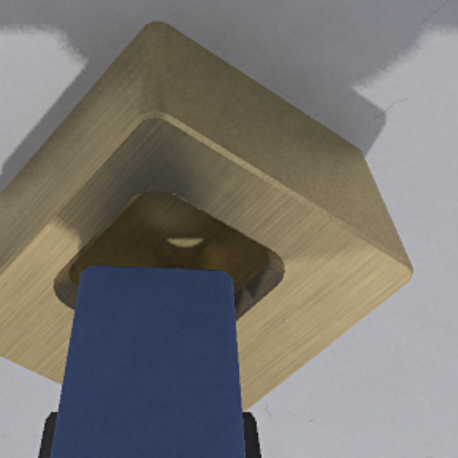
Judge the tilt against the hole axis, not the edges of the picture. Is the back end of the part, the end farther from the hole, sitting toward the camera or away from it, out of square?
Away from it
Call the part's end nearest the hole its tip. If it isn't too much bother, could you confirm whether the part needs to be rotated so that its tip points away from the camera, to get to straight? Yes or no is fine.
Yes
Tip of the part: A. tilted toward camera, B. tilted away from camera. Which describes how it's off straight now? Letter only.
A
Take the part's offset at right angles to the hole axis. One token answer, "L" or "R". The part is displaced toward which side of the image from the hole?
L
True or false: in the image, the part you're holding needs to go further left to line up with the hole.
False
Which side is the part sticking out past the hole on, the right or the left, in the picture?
left
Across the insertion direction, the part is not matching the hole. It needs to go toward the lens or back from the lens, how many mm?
Toward the lens, 4.0 mm.
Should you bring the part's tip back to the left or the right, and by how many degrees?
The left, 2°
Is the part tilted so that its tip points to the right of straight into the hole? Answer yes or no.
yes
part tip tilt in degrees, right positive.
2
